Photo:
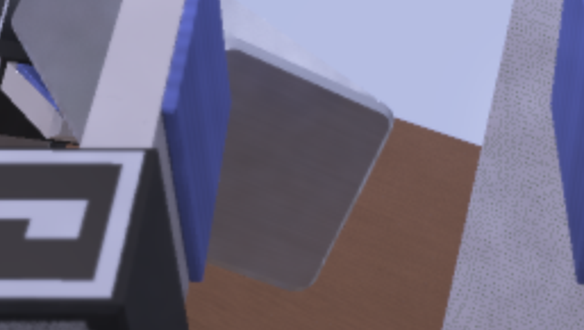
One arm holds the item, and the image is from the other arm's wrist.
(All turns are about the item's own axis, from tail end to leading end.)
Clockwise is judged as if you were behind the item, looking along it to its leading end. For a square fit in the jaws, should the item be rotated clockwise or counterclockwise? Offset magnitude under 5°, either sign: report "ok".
clockwise

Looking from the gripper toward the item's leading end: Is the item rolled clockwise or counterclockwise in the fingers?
counterclockwise

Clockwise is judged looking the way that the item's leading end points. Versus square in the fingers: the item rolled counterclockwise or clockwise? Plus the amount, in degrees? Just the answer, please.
counterclockwise, 10°

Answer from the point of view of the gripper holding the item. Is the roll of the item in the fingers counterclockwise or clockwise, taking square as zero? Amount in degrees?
counterclockwise, 10°
